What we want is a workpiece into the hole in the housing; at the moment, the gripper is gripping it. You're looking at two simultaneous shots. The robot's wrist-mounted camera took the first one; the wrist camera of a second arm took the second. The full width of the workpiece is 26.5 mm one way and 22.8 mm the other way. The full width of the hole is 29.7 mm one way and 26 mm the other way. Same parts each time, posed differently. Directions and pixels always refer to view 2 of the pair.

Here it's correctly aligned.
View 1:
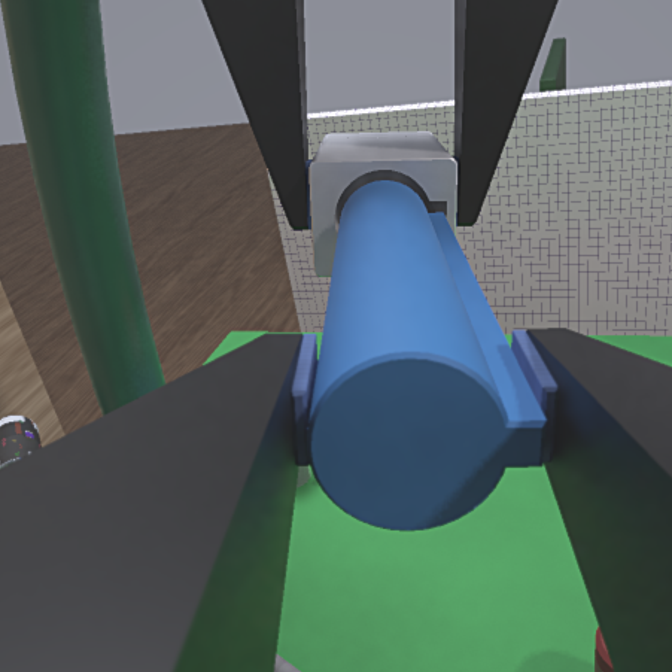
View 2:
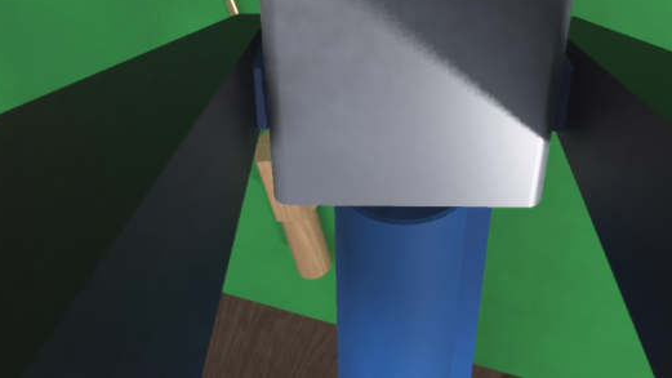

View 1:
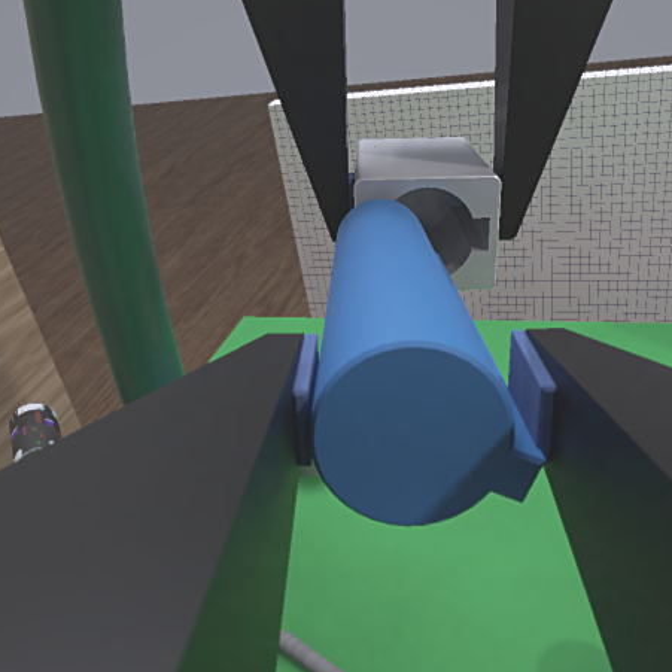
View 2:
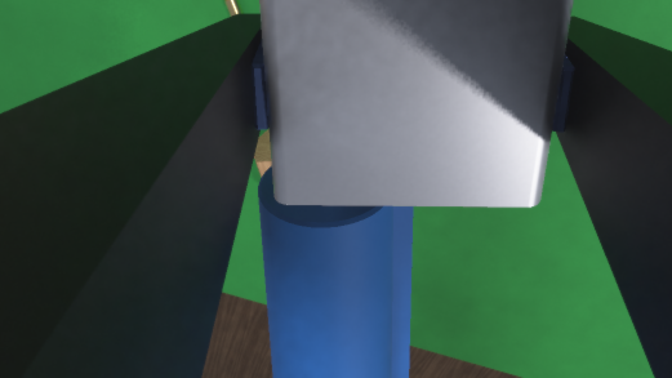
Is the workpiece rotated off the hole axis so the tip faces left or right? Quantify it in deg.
left, 0.7°
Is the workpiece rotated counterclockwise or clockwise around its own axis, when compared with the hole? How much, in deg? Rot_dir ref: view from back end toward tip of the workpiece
clockwise, 23.0°
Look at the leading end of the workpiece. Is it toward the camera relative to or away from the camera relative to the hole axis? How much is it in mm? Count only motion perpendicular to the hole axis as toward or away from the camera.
toward, 0.5 mm
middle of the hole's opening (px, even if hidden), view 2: (402, 141)
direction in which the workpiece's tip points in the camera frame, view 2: [-0.01, -0.93, -0.36]

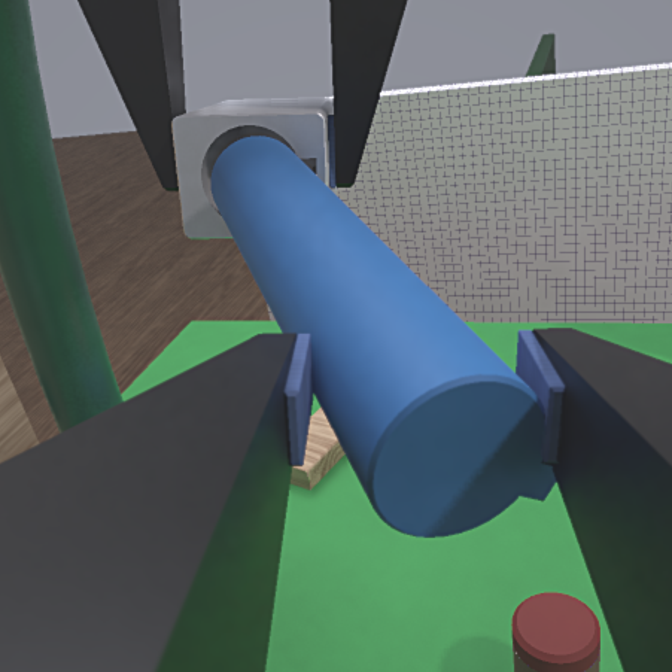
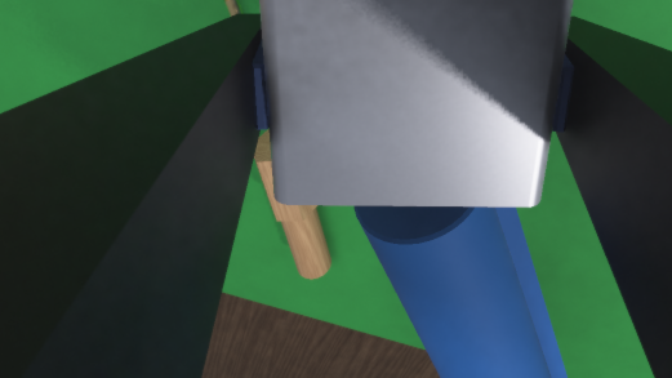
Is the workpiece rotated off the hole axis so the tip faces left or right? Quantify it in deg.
left, 18.1°
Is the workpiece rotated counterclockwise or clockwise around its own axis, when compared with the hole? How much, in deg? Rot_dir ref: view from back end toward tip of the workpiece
clockwise, 26.9°
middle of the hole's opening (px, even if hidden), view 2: (402, 141)
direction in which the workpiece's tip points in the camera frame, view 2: [-0.32, -0.78, -0.53]

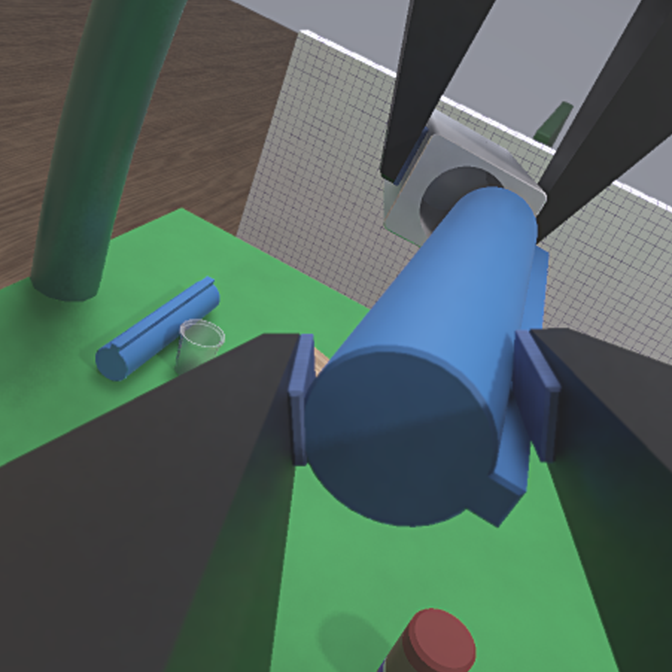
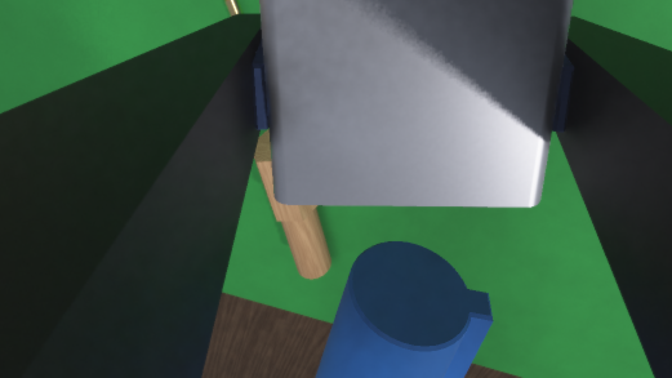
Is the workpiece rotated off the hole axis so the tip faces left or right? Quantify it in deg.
right, 13.2°
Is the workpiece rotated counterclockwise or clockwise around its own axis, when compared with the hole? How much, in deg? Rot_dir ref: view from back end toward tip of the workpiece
counterclockwise, 1.1°
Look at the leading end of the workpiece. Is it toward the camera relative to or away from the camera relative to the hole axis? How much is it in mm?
toward, 3.5 mm
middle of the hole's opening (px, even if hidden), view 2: (402, 141)
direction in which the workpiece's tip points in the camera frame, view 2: [0.23, -0.85, -0.48]

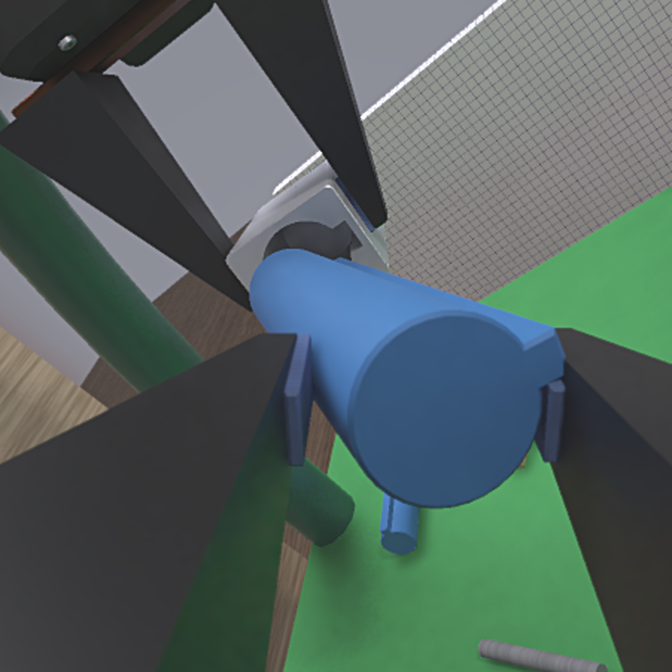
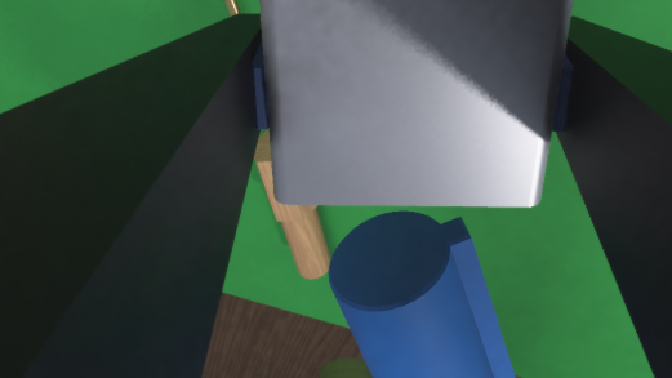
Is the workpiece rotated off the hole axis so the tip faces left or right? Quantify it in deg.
left, 17.6°
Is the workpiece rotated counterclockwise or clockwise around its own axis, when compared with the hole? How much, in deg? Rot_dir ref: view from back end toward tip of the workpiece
clockwise, 11.6°
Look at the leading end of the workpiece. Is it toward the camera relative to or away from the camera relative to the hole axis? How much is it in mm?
toward, 0.8 mm
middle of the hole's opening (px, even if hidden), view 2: (402, 141)
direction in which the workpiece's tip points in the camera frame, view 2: [-0.30, -0.86, -0.41]
